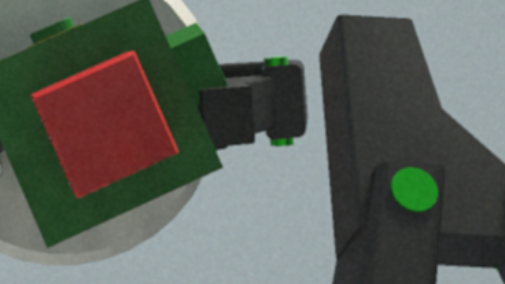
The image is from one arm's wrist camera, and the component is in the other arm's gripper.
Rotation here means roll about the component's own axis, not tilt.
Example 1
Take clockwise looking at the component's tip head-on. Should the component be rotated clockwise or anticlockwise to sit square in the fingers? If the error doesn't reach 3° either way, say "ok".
Clockwise

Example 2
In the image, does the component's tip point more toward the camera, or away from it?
Toward

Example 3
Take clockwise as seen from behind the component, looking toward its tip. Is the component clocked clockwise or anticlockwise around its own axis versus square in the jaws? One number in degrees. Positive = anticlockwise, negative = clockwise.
-19
